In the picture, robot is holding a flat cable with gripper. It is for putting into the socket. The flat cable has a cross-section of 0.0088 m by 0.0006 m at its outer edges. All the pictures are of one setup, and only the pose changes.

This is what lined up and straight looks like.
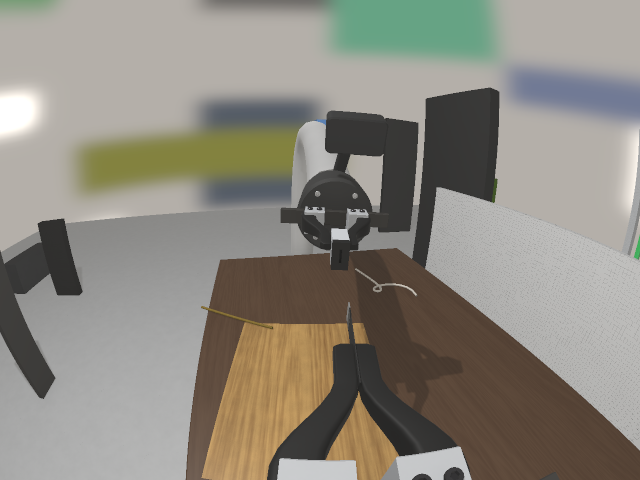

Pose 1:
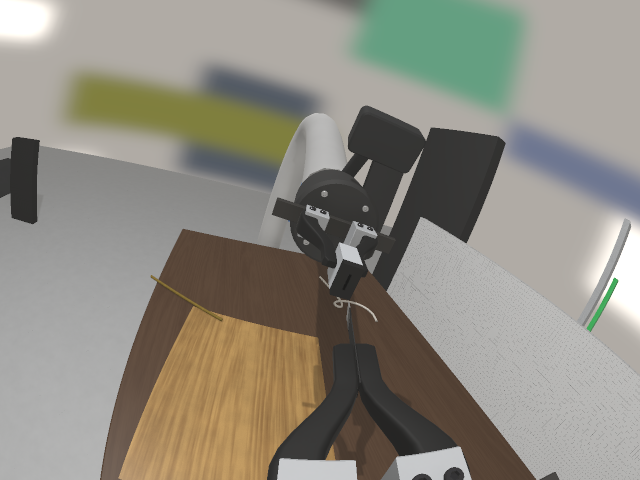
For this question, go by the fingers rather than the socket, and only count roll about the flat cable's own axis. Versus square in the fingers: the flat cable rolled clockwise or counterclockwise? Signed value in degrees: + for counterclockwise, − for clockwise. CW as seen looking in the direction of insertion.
0.0
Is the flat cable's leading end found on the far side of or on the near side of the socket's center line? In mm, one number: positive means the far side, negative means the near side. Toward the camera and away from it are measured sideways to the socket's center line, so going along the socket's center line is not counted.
2.9
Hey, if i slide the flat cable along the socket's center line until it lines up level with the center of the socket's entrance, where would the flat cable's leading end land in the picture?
[343, 288]

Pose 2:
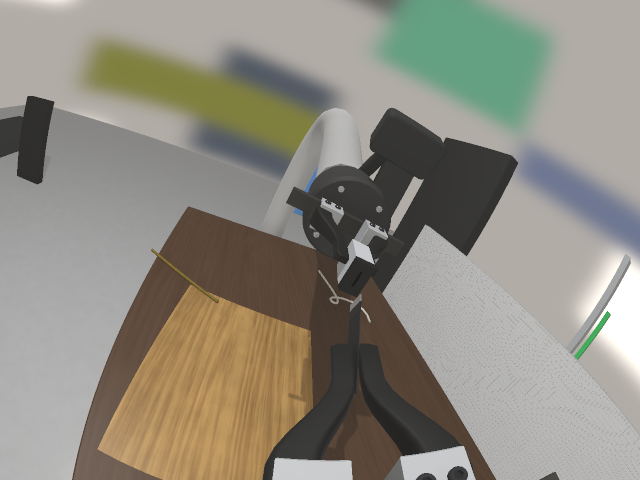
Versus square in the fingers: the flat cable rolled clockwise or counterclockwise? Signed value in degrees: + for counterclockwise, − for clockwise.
-23.5
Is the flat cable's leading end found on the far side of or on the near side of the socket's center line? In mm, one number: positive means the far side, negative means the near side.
-2.6
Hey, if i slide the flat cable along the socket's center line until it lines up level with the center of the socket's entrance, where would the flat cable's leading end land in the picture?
[352, 276]
